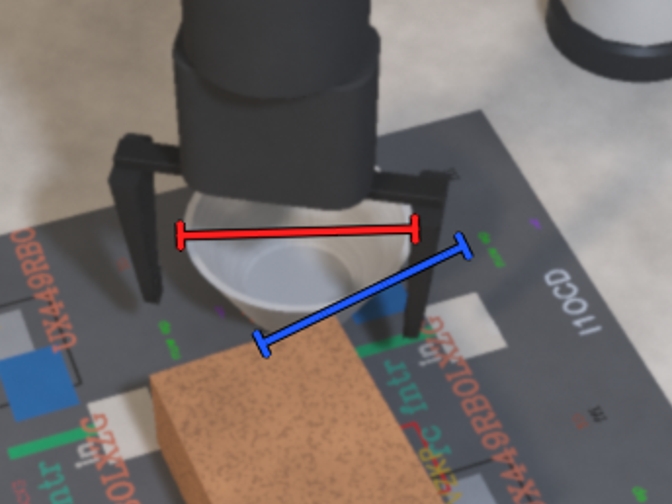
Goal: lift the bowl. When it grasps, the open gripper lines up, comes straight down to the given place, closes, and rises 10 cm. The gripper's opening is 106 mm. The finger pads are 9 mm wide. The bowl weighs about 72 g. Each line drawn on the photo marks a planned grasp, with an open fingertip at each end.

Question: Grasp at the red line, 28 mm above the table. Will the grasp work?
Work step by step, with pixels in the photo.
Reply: Open fingertips: (180, 235) and (415, 228)
Way in: clear.
The fingers overlap it by 15 mm from their tips.
Width at the pads: 100 mm
Once gripped, the pads press on it about 10° from head-on.
Weight: about 72 g
Center of mass: (299, 261), 10 mm horizontally from the middle of where it's gripped
The pads can hold that.
Answer: Yes
